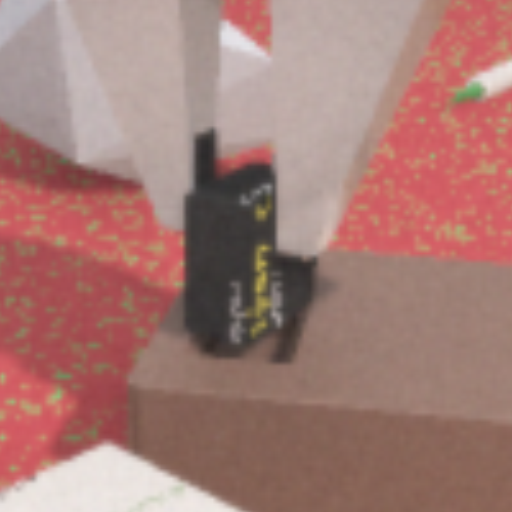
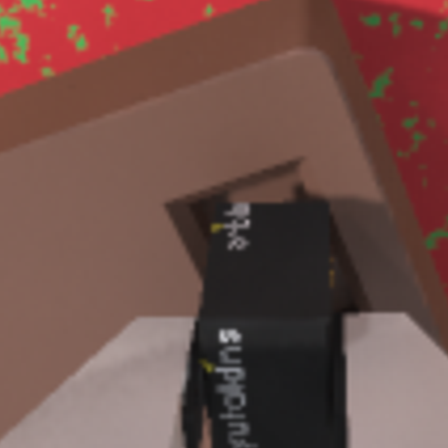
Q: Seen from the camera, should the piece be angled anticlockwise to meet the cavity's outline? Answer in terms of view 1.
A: Yes
